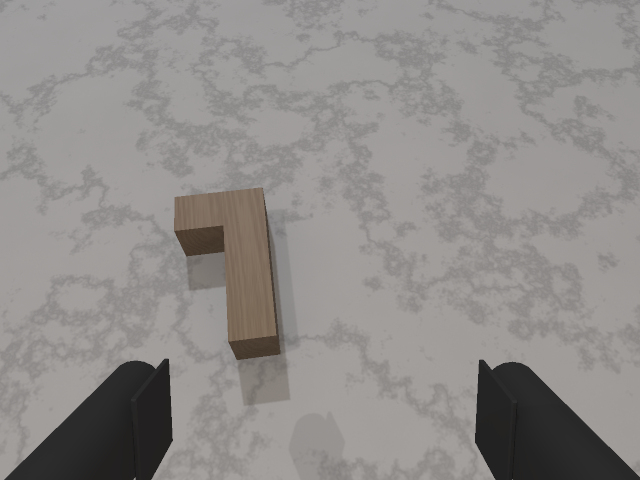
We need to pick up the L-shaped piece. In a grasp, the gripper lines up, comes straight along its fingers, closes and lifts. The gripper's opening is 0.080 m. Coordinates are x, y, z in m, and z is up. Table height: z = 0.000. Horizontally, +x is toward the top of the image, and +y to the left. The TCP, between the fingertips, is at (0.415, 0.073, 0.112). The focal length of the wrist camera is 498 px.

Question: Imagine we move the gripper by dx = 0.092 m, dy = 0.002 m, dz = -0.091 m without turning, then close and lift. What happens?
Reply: A finger hits the L-shaped piece on the way in.

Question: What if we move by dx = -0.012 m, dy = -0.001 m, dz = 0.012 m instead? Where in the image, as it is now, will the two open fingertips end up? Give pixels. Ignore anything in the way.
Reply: (152, 440) and (502, 441)

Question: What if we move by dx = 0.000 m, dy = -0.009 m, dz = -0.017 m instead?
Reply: (217, 414) and (493, 415)

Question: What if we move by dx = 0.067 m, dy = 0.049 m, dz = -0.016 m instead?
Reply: (75, 220) and (297, 220)
